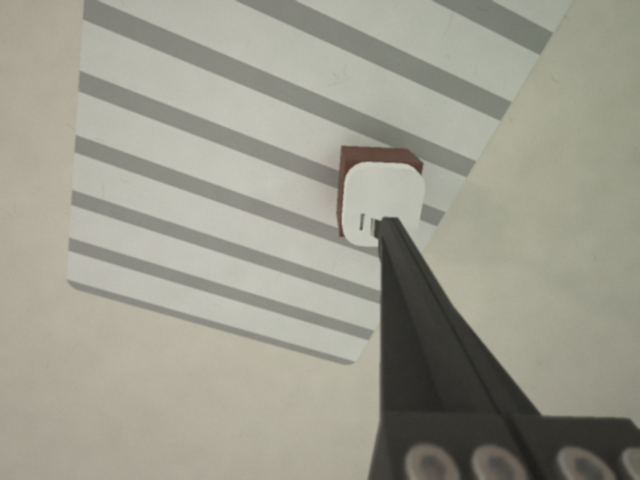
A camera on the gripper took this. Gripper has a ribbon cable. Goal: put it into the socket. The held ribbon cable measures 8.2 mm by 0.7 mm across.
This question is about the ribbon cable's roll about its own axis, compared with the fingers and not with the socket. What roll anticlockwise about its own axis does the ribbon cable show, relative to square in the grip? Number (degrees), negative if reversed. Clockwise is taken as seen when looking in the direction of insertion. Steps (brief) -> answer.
Across its leading end, its midline runs from (370, 234) to (371, 217)
Square in the fingers, that would run from (370, 234) to (371, 217)
So it's rolled about 0°
=> 0
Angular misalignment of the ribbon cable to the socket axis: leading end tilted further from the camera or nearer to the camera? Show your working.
Leading end at (371, 226)
10 mm back along its center line: (375, 228)
If it were straight, that would be at (374, 235)
The difference has a component of 6.3 px nearer to the camera
At about 1.97 px/mm, that's 6.3 / 1.97 = 3.2 mm
Its tail end leans asin(3.2 / 10) = 19° that way, so its leading end points further from the camera
=> Further
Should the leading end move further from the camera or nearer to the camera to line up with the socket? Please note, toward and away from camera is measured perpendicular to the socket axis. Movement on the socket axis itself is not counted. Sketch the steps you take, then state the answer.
Leading end at (371, 226), socket at (362, 222)
Gap along the axis ≈ 10.5 mm
Pushed straight in, it lands at (368, 217)
Its miss has a component of 2.5 px nearer to the camera
Scale that way ≈ 1.79 px/mm
Offset = 2.5 / 1.79 = 1.4 mm
=> Further
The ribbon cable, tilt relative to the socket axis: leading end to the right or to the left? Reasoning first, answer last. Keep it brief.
Leading end at (371, 226)
10 mm back along its center line: (375, 228)
If it were straight, that would be at (374, 235)
The difference has a component of 2.7 px to the right
At about 2.25 px/mm, that's 2.7 / 2.25 = 1.2 mm
Its tail end leans asin(1.2 / 10) = 7° that way, so its leading end points to the left
=> Left
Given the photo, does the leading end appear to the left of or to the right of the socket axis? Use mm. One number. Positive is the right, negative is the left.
3.7
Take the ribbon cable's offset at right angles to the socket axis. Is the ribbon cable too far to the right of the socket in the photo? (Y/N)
Y
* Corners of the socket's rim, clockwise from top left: (361, 213), (365, 213), (363, 230), (359, 230)
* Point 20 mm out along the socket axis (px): (367, 240)
